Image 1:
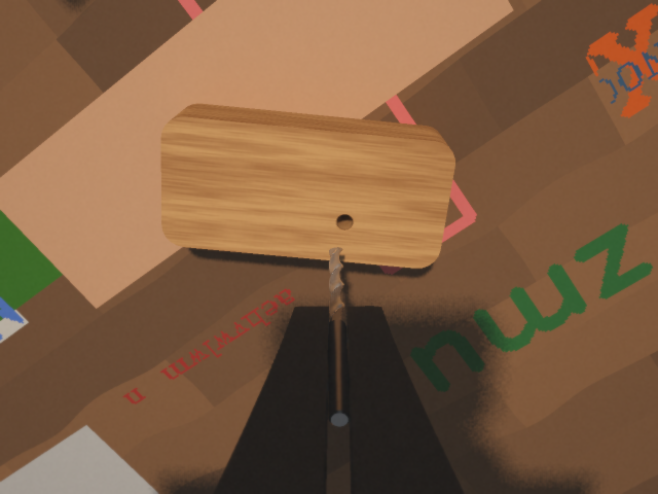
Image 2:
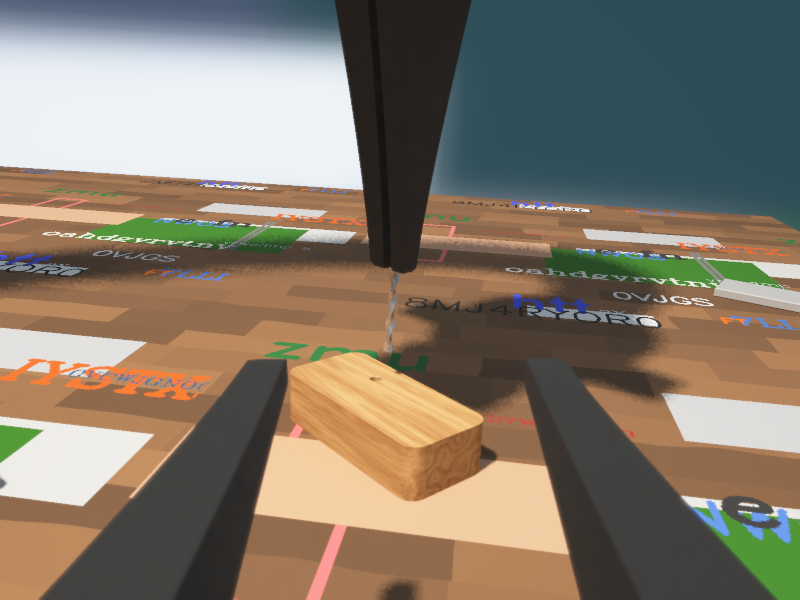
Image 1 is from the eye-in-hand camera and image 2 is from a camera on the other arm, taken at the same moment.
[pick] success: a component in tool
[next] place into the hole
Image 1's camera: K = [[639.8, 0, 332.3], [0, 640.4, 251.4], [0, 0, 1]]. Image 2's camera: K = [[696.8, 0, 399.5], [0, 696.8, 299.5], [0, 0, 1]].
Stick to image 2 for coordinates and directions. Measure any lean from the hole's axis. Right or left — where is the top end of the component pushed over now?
It is pushed over to the right.
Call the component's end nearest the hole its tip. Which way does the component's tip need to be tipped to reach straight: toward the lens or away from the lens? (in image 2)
Away from the lens, by 4°.
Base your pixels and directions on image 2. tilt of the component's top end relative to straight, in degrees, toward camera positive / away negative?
-4°
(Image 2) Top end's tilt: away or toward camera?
away
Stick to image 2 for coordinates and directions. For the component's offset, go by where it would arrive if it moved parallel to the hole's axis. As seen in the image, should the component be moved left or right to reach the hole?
Left
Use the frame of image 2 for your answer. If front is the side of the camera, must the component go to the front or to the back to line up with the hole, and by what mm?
To the front, 0.6 mm.
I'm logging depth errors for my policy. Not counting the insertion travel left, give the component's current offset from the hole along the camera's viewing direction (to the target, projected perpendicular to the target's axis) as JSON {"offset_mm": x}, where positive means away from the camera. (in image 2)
{"offset_mm": 0.6}
